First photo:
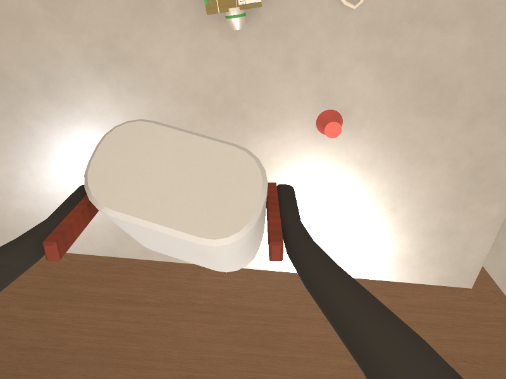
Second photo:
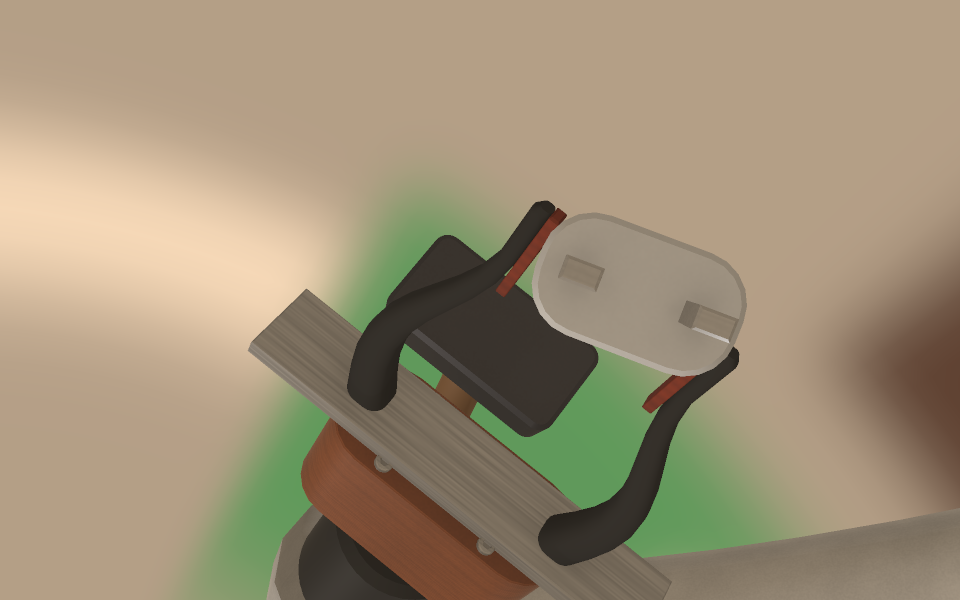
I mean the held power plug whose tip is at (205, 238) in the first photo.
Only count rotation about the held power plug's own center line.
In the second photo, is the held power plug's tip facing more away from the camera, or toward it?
Toward
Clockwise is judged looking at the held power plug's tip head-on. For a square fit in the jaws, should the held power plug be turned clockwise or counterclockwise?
Clockwise
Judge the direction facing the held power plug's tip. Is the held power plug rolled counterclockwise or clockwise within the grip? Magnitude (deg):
Counterclockwise, 18 deg
